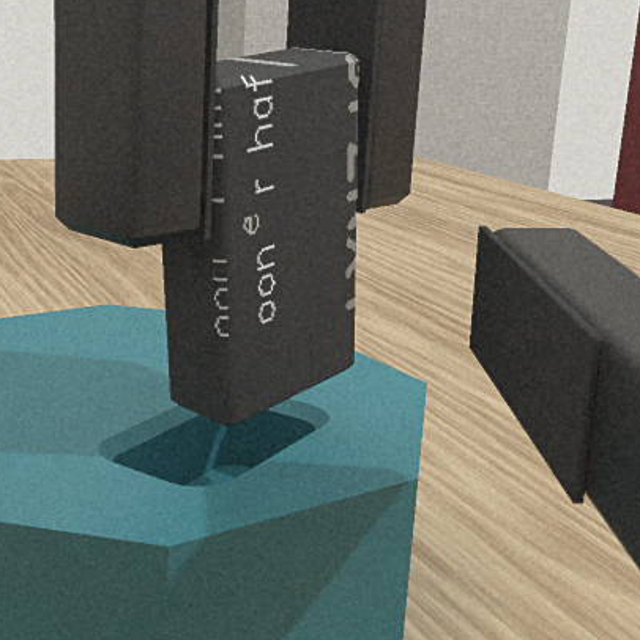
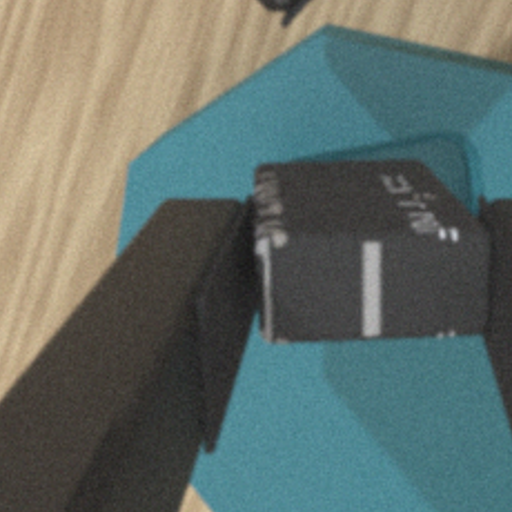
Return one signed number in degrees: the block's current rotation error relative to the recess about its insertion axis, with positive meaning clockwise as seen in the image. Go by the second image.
11
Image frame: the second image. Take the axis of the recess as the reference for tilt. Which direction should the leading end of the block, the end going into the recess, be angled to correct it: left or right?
right
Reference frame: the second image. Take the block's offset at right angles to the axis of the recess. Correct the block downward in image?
Yes
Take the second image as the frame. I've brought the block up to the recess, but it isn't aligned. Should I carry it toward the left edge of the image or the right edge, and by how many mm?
The right edge, 6.3 mm
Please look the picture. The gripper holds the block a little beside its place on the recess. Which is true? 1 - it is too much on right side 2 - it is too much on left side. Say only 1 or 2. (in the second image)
2
